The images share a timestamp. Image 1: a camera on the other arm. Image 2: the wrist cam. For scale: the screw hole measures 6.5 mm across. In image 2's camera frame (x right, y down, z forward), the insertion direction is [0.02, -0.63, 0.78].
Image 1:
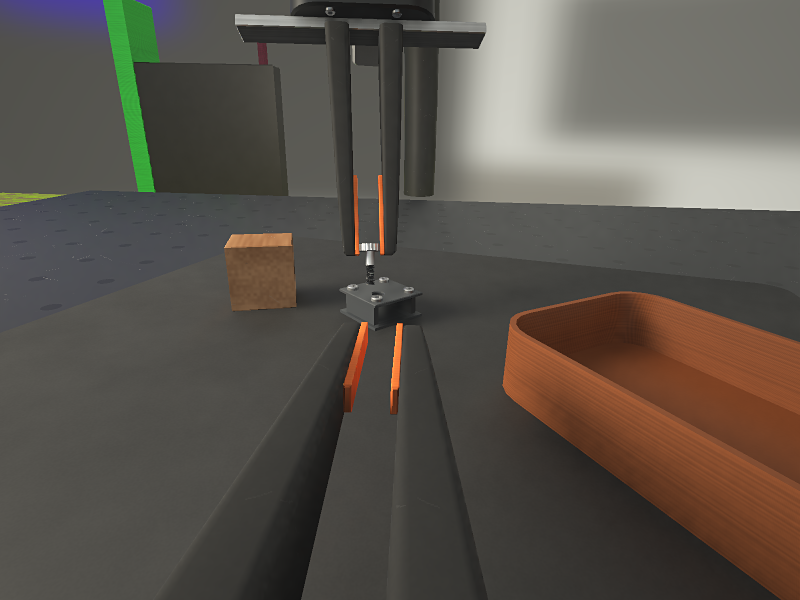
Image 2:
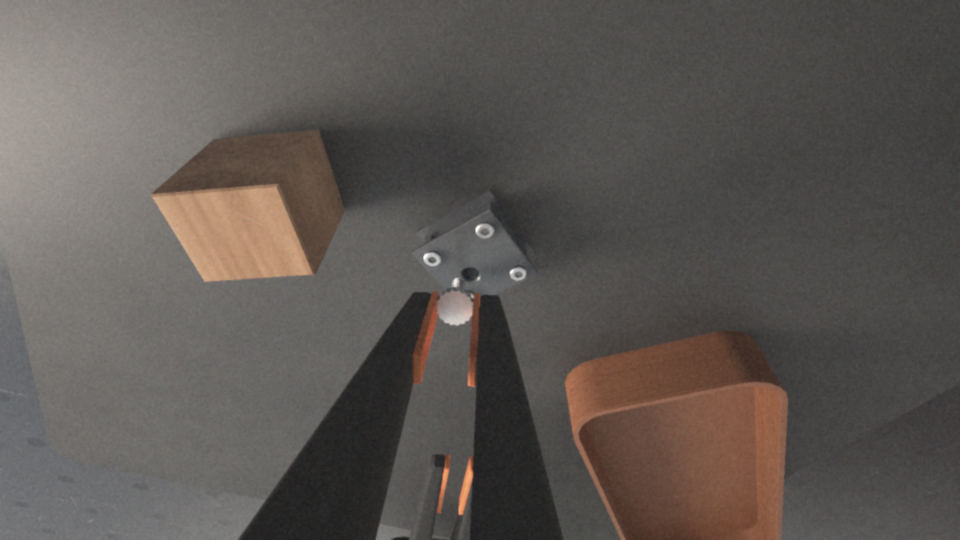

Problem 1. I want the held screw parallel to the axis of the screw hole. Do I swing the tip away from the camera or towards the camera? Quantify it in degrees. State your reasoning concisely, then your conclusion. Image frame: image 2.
If it were straight, the held screw would be seen about 41° from end-on
It's seen about 21° from end-on
Its rear end leans 41 - 21 = 20° towards the camera, so its tip points away from the camera
Final answer: 20° towards

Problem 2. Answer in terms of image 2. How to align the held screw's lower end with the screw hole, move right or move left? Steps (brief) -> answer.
Tip at [459, 283], screw hole at [470, 275]
Gap along the axis ≈ 5.0 mm
Pushed straight in, it lands at [459, 274]
Its miss has a component of 10.9 px left
Scale that way ≈ 2.7 px/mm
Offset = 10.9 / 2.7 = 4.0 mm
Final answer: right
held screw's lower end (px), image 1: [370, 284]
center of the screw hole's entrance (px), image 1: [378, 293]
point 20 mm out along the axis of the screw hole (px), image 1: [378, 258]
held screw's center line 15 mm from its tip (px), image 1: [369, 257]
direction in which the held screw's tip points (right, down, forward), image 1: [0.03, 1.00, 0.02]
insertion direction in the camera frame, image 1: [-0.02, 0.93, 0.36]
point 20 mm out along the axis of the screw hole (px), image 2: [468, 312]
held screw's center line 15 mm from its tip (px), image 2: [456, 299]
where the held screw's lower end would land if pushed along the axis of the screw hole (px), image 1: [370, 293]
